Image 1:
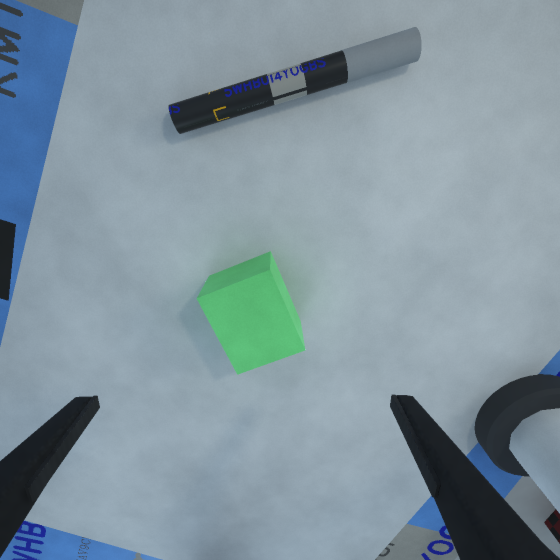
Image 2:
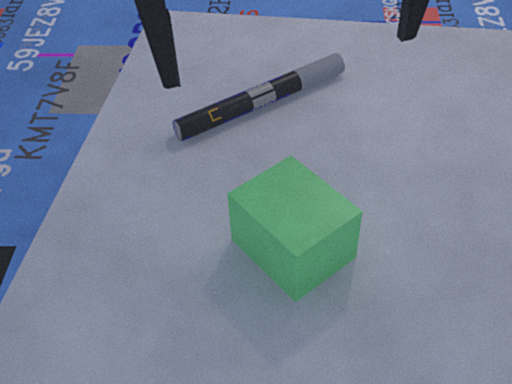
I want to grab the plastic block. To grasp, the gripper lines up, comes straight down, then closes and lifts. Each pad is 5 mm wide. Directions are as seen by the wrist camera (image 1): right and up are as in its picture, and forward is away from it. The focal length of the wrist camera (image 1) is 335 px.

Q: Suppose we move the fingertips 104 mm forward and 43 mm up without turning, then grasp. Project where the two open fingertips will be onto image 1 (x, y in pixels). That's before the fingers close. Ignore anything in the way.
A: (182, 281) and (340, 282)

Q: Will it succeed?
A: Yes
